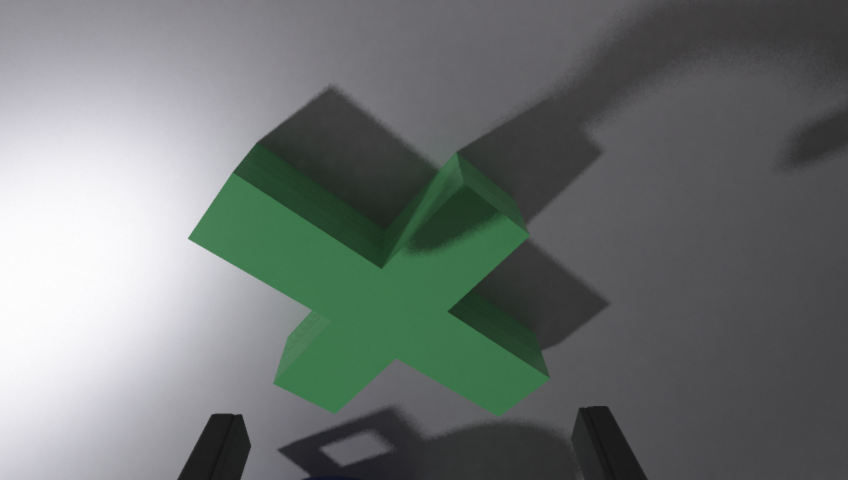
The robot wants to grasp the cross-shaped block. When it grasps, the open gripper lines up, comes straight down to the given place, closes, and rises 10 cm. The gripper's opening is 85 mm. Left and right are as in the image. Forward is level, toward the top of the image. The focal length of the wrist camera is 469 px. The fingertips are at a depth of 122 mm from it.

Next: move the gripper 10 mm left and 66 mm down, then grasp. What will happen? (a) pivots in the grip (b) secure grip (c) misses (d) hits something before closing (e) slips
b

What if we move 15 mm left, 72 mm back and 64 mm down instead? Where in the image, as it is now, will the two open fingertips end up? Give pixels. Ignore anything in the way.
(286, 411) and (473, 407)

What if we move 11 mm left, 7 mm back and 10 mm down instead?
(223, 417) and (522, 411)

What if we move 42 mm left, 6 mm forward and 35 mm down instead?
(142, 322) and (414, 318)

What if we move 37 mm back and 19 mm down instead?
(285, 453) and (539, 448)

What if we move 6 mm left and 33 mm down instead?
(258, 341) and (524, 337)

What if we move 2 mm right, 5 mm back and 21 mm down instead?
(278, 378) and (558, 373)

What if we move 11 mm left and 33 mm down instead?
(240, 341) and (507, 337)
